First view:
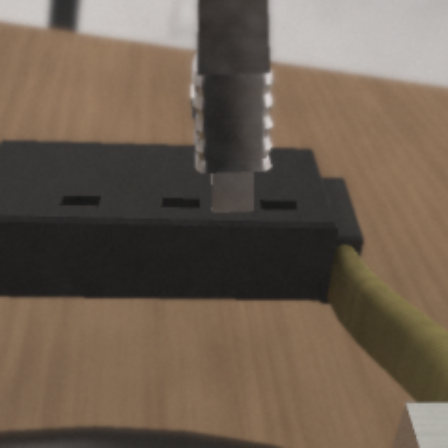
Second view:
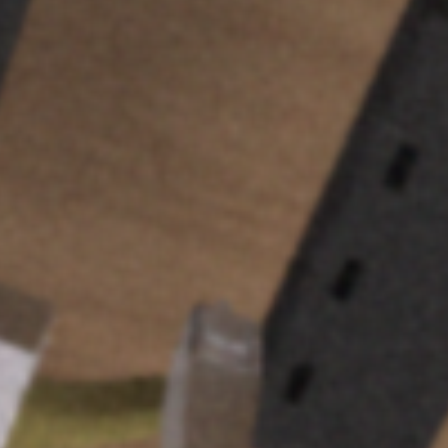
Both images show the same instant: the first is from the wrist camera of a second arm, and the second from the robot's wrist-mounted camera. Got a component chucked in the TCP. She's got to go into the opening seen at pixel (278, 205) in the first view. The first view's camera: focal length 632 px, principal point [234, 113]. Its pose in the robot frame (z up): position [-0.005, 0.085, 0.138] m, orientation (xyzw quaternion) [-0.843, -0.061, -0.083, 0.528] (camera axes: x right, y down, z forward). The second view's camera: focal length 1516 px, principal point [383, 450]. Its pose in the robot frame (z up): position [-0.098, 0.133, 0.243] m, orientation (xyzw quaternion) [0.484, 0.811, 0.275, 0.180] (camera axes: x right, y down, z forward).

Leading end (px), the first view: [232, 207]
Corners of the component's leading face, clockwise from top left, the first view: [211, 203], [251, 202], [253, 211], [212, 213]
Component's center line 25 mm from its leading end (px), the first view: [231, 38]
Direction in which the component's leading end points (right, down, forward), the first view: [0.00, 0.90, 0.44]
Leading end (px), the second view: [217, 320]
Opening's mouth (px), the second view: [298, 384]
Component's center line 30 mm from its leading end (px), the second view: [208, 430]
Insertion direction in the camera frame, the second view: [-0.04, -0.51, 0.86]
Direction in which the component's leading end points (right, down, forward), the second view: [-0.06, -0.46, 0.89]
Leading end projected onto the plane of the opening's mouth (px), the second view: [220, 289]
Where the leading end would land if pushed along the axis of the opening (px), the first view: [228, 259]
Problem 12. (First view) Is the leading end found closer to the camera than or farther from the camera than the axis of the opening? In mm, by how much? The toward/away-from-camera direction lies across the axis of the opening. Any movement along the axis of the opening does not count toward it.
Closer, 15.4 mm
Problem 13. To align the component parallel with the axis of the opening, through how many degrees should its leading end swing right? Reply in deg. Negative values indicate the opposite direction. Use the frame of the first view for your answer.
-3
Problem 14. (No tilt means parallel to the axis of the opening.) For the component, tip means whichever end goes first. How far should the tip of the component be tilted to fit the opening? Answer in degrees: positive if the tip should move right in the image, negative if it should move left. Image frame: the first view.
-3°
